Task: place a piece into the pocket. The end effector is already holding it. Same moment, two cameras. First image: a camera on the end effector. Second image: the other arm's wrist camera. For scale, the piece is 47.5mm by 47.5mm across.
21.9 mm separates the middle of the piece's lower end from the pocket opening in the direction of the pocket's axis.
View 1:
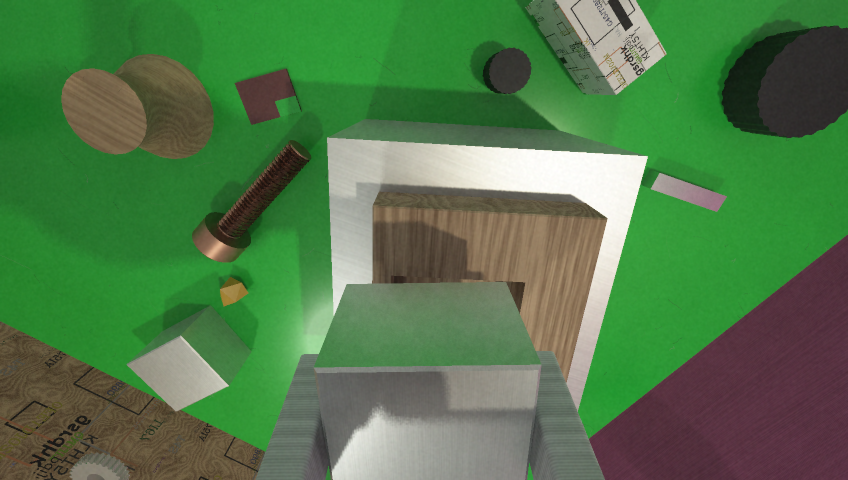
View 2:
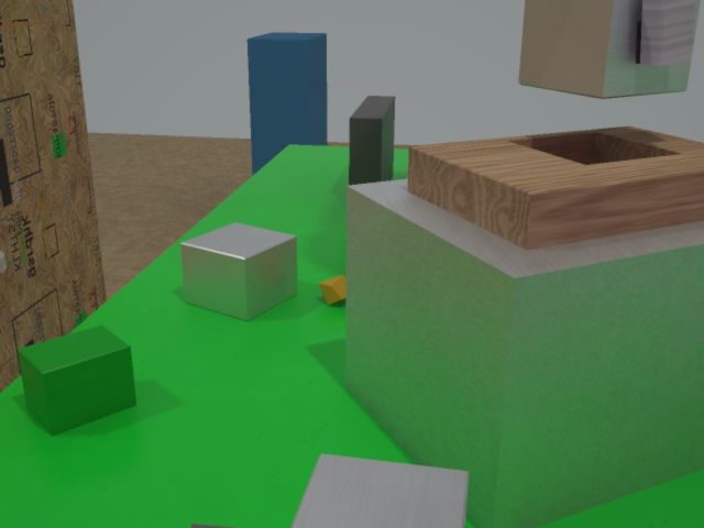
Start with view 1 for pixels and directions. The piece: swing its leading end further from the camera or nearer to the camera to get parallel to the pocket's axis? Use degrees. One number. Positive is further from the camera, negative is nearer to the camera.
0.0
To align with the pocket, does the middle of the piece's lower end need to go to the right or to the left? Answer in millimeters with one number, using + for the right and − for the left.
+9.3
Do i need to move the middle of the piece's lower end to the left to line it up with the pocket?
No
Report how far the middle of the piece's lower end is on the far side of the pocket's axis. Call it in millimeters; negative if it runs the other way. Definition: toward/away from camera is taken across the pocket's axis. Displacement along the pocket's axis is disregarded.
-12.1
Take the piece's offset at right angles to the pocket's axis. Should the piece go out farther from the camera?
Yes
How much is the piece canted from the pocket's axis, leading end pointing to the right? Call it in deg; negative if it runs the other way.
0.0
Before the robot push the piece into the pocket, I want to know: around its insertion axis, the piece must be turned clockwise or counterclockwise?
Clockwise
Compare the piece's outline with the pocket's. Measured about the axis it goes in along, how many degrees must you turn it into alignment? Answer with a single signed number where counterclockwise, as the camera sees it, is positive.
-4.1 degrees
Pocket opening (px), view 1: (452, 335)
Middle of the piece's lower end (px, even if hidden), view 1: (427, 346)
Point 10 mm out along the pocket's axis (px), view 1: (454, 351)
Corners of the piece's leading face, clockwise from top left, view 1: (349, 285), (502, 282), (494, 400), (361, 402)
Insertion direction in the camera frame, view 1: [0.00, -0.37, 0.93]
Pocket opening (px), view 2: (591, 147)
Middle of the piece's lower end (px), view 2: (600, 88)
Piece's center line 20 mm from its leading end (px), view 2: (605, 38)
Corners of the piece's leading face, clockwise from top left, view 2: (520, 84), (598, 79), (683, 91), (601, 99)
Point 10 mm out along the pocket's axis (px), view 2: (594, 122)
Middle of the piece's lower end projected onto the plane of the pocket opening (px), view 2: (593, 140)
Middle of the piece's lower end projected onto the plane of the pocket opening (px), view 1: (426, 310)
